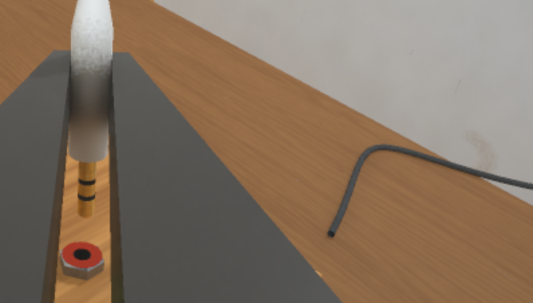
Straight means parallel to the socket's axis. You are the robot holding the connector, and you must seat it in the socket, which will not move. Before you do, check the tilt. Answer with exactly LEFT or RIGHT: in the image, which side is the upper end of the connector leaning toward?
LEFT
